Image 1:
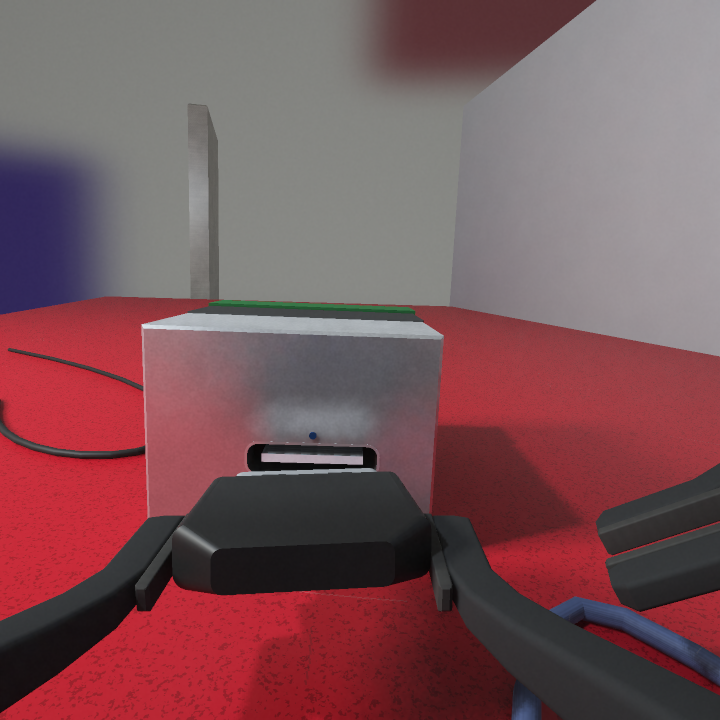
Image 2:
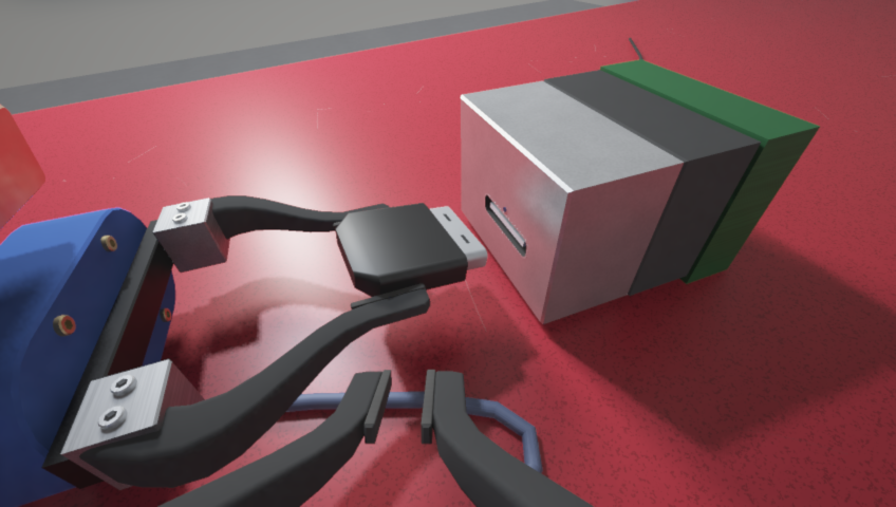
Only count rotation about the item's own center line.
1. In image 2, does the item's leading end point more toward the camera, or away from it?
away
